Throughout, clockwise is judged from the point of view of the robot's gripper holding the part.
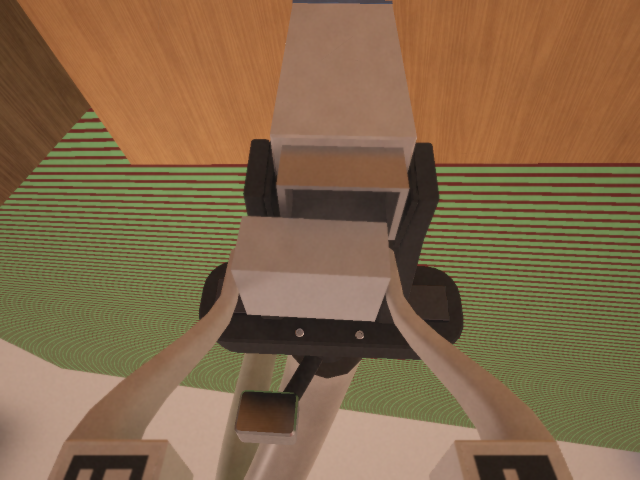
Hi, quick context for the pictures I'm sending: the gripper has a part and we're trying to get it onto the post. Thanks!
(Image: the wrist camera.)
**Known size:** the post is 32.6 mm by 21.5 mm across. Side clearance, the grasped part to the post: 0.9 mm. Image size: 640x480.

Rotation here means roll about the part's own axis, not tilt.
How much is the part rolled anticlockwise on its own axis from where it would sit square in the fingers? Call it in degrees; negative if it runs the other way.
0
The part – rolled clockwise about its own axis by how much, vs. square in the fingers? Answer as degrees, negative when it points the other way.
0
